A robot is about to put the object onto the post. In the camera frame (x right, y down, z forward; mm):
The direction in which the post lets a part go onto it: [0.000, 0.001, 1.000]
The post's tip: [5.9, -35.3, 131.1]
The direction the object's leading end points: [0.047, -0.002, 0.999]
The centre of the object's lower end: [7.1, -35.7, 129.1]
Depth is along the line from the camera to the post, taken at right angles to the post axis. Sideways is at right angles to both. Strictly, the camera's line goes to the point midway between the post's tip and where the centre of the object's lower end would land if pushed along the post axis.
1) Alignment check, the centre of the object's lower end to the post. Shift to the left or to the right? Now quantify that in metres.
0.0010 m left

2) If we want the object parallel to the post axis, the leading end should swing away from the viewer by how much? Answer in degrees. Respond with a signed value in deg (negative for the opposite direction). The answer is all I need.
-1

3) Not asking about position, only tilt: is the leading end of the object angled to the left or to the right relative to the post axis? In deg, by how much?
3 degrees right

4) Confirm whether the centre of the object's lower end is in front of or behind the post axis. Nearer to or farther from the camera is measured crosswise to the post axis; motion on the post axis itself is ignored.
Behind
